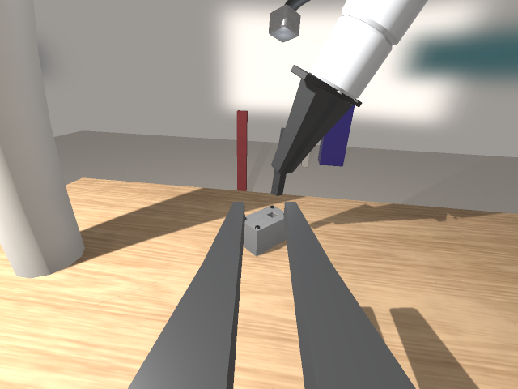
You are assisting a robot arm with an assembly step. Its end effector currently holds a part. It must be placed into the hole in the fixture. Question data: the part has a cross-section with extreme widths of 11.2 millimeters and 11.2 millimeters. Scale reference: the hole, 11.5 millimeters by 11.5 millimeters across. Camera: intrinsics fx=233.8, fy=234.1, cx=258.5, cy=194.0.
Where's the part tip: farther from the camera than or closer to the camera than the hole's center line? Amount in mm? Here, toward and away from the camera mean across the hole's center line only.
Unclear from this view: somewhere between 8.0 mm closer and 4.0 mm farther. I'd look again from closer, or from another side.

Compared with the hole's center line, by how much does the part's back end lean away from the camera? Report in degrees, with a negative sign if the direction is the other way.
+6

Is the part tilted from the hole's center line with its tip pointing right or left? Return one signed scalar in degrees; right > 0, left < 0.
-5

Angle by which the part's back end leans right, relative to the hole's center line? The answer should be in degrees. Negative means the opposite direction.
+5

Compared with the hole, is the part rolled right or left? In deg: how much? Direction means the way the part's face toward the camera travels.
Unclear from this view: somewhere between 9° left and 46° right. I'd look again from closer, or from another side.

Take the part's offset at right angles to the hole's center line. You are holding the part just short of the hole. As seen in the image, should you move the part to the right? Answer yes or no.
No
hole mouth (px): [272, 214]
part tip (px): [276, 194]
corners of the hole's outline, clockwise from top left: [266, 214], [272, 211], [278, 215], [272, 217]
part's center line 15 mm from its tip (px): [278, 183]
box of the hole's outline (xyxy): [266, 211, 278, 217]
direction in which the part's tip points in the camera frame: [-0.13, 0.93, 0.34]
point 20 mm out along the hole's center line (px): [273, 202]
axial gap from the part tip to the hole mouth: 32.9 mm
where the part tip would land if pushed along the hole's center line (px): [275, 215]
